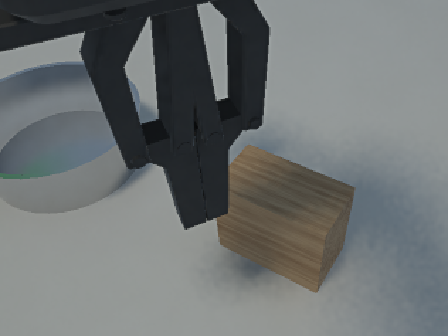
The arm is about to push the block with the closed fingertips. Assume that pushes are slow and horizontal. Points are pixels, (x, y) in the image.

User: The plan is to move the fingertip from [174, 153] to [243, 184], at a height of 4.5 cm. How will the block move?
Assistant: It slides along with almost no turn.
